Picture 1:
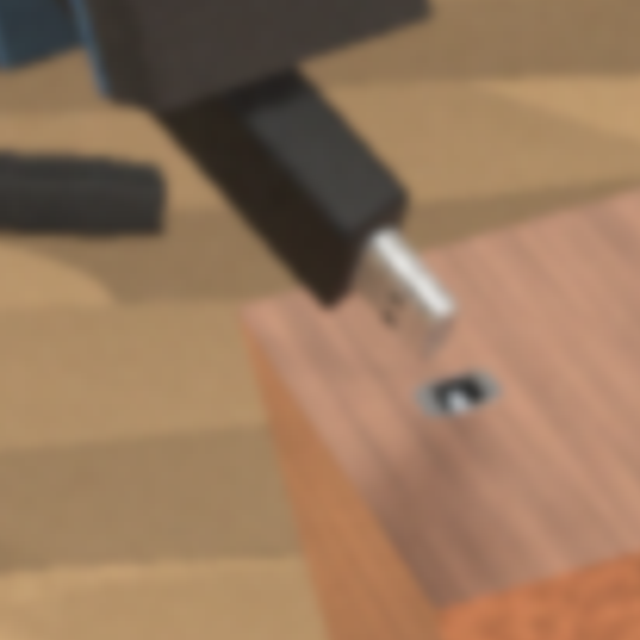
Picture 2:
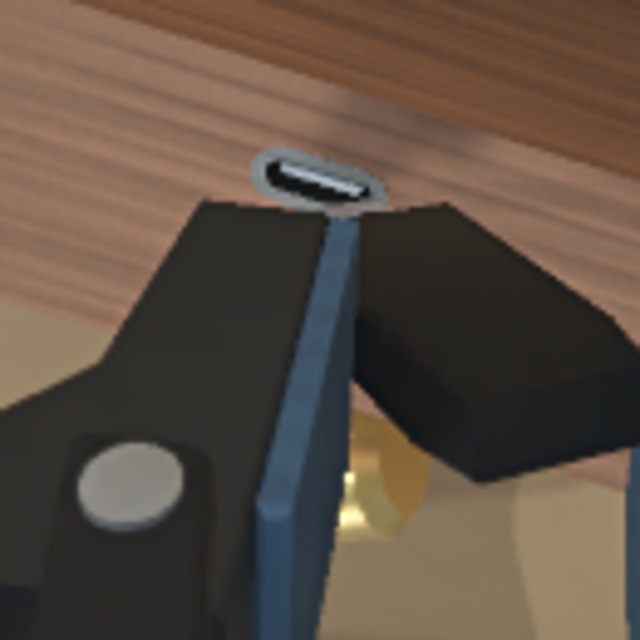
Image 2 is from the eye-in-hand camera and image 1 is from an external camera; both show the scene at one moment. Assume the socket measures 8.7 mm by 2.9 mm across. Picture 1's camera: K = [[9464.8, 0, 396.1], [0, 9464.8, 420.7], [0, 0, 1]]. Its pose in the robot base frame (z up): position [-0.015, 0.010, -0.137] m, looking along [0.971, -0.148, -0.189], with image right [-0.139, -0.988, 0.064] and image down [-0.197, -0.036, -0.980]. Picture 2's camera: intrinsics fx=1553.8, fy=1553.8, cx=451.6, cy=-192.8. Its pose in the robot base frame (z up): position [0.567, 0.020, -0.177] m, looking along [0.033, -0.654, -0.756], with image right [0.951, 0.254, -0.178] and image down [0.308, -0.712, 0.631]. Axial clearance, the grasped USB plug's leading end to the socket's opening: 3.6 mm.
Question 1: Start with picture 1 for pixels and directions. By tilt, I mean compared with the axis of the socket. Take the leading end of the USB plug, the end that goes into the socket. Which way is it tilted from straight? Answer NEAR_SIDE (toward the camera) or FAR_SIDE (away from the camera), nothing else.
NEAR_SIDE

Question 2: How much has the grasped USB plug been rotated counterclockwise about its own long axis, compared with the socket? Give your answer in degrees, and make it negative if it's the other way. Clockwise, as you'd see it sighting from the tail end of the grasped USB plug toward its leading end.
+14

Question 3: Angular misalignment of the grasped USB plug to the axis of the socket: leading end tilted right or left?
right

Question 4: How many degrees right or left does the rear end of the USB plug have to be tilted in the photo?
26° right.

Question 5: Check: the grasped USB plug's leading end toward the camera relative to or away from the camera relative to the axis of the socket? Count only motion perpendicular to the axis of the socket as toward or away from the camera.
away

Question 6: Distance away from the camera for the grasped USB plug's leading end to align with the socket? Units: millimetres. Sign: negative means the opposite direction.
-2

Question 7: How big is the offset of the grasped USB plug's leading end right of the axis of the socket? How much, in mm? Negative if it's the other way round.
0
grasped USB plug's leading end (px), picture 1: [441, 336]
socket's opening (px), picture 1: [458, 393]
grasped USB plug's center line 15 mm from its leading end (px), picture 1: [288, 163]
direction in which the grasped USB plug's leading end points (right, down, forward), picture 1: [0.65, 0.74, -0.17]
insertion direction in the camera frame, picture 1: [0.26, 0.94, 0.23]
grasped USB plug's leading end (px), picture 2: [330, 220]
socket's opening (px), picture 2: [318, 185]
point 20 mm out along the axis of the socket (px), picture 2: [268, 364]
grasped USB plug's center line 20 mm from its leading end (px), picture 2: [442, 316]
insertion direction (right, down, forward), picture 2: [0.09, -0.37, 0.93]
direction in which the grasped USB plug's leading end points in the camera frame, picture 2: [-0.43, -0.07, 0.90]
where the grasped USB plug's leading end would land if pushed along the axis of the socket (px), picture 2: [337, 192]
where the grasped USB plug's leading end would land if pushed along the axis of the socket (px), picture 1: [455, 388]

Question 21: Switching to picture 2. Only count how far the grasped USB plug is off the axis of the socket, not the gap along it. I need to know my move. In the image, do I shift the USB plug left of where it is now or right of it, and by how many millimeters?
Left of it, 2 mm

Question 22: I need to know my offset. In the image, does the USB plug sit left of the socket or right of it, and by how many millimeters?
Right of it, 2 mm
